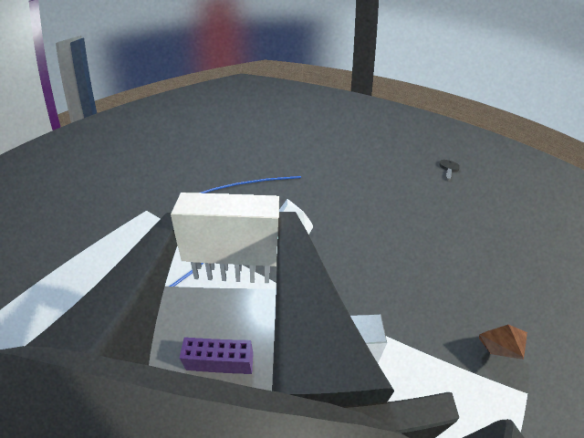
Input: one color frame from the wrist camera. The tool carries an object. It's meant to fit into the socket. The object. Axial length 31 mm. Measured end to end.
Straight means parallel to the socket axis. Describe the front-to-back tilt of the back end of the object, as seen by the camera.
Leaning toward the camera
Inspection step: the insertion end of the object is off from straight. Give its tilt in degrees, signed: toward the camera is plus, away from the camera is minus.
-3°
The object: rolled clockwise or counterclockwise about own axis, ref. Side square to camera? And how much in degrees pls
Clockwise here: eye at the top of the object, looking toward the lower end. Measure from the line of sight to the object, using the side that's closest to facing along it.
11° clockwise
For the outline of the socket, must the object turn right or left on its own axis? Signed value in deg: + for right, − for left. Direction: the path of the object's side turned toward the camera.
0
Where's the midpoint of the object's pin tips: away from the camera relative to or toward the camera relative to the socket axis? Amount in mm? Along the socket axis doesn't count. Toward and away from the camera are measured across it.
1.8 mm away
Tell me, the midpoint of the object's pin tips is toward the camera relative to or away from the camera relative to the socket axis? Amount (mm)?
1.8 mm away
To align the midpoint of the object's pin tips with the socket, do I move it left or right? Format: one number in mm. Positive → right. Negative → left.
-14.2
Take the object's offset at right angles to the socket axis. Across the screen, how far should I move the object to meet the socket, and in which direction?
14.2 mm to the left
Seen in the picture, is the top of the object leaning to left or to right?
right
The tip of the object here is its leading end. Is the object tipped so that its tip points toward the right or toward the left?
Its tip points toward the left.
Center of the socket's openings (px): (215, 349)
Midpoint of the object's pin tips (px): (232, 274)
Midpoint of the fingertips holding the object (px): (230, 218)
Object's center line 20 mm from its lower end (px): (228, 232)
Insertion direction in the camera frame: [-0.01, 0.81, 0.59]
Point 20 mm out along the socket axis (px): (206, 324)
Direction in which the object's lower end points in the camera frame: [-0.07, 0.78, 0.62]
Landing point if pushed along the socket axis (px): (244, 339)
